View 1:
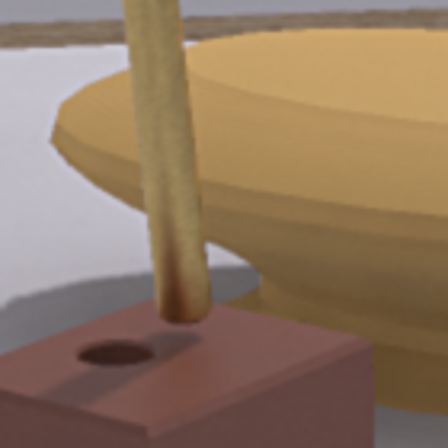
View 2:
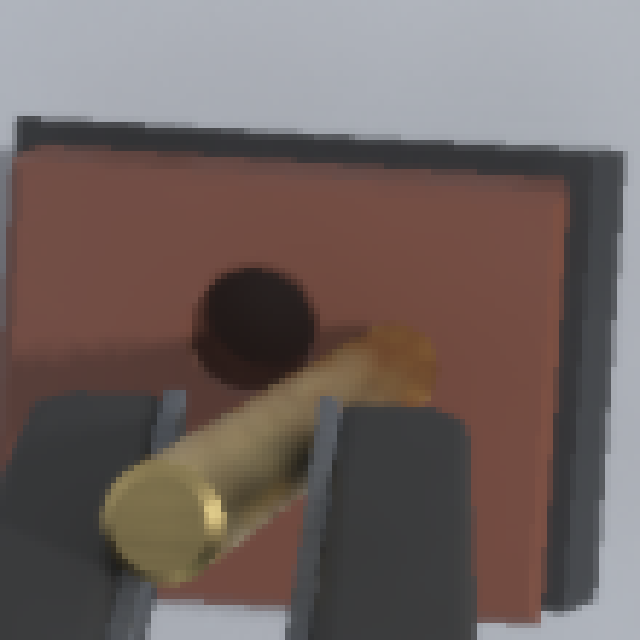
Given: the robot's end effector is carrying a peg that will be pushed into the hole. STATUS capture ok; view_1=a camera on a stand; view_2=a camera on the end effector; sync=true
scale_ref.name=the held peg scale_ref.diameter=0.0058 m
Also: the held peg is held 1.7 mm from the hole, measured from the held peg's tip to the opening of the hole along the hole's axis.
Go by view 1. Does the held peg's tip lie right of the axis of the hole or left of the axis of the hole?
right

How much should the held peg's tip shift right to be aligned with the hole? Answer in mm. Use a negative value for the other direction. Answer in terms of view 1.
-7.2
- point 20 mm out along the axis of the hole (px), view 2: (226, 368)
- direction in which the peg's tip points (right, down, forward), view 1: [0.10, 0.97, 0.21]
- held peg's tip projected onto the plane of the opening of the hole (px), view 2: (395, 364)
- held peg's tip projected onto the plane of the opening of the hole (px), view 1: (186, 332)
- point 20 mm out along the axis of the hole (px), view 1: (111, 158)
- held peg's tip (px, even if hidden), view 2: (395, 367)
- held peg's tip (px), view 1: (185, 315)

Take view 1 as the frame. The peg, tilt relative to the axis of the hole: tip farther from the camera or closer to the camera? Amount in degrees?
farther, 6.4 degrees

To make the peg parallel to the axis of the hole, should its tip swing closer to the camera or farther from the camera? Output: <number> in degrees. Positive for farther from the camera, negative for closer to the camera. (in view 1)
-6.4
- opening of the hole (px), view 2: (251, 330)
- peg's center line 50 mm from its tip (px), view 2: (217, 486)
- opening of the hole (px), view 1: (115, 352)

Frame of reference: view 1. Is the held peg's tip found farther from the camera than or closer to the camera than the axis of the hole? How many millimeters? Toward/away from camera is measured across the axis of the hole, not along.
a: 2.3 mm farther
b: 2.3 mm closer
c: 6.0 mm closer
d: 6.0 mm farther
d

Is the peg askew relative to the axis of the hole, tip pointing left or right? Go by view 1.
right
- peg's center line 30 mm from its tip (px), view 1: (154, 39)

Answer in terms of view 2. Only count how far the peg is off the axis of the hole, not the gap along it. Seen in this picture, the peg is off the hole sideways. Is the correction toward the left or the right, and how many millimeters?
Toward the left, 9.2 mm

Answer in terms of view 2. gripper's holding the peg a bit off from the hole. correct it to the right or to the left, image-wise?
to the left

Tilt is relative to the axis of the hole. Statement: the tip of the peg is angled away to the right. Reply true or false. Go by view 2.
true
